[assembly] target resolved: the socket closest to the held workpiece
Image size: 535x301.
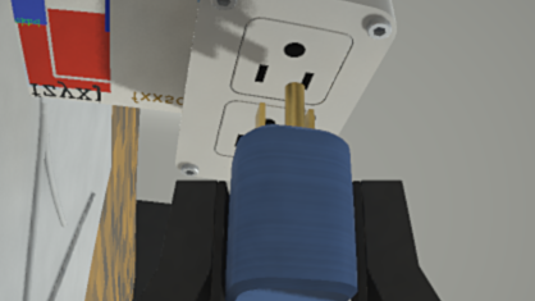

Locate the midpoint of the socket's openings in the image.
(288, 65)
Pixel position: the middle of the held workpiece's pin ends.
(289, 100)
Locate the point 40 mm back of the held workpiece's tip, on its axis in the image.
(289, 251)
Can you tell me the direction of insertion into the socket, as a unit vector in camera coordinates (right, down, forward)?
[-0.01, -0.89, 0.46]
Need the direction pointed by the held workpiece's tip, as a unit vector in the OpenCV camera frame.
[0.00, -0.91, 0.41]
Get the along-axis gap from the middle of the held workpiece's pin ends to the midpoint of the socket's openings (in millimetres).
12.6 mm
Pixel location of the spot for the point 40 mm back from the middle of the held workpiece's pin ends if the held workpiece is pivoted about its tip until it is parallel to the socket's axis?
(290, 247)
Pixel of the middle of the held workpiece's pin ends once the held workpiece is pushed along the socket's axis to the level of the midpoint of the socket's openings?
(288, 63)
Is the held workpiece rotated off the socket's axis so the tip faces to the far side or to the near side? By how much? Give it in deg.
Near side, 3.4°
